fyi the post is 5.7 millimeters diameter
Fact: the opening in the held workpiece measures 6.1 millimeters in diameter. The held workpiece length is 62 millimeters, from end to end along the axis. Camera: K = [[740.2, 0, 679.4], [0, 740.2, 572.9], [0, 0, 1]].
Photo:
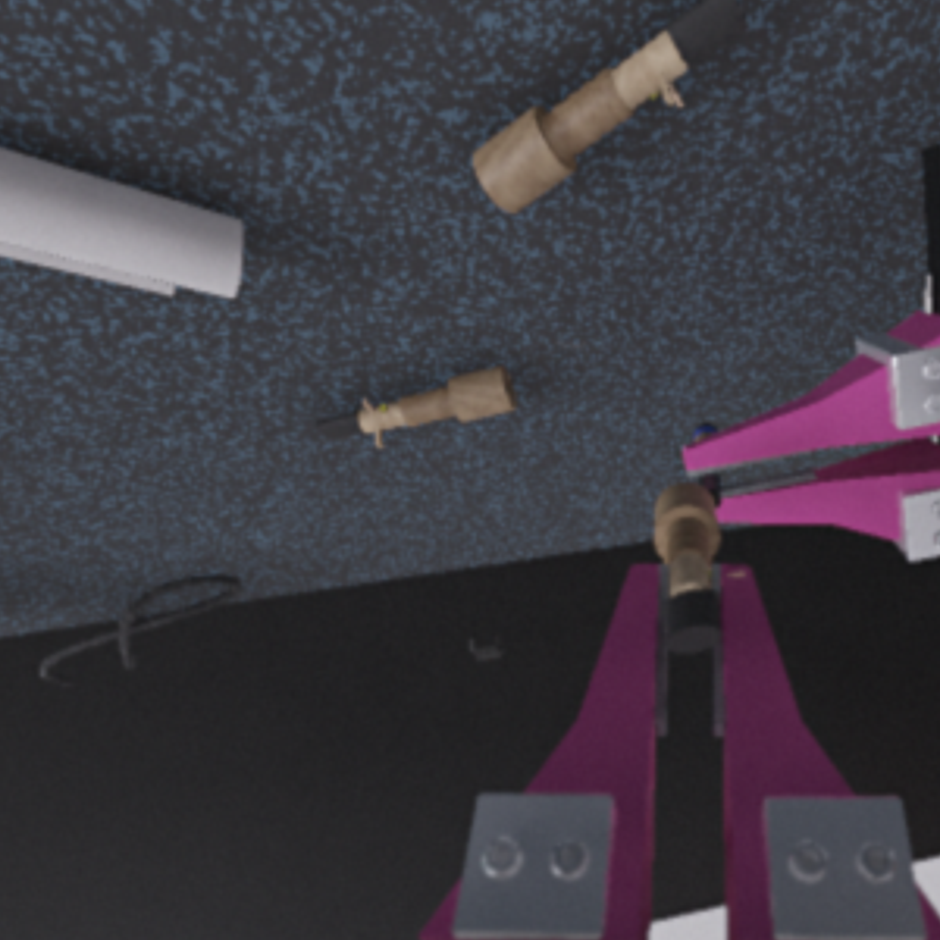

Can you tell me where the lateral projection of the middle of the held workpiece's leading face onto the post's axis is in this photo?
(711, 509)
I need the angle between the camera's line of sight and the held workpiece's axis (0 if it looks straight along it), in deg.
20°
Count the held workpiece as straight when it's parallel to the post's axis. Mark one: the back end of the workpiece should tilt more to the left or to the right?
left
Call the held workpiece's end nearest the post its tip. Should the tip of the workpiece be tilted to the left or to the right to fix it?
The tip should be tilted to the right.
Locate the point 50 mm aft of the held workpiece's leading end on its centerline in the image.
(691, 607)
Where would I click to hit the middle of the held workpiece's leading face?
(685, 510)
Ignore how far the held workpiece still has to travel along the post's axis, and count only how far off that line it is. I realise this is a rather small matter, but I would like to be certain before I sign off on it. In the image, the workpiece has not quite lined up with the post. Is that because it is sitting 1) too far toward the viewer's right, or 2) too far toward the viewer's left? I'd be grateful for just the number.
2
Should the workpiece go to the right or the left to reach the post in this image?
The right
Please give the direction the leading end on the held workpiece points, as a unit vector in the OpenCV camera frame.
[-0.02, -0.42, 0.91]
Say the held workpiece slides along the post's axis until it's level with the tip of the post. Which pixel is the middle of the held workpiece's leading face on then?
(685, 501)
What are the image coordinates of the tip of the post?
(710, 500)
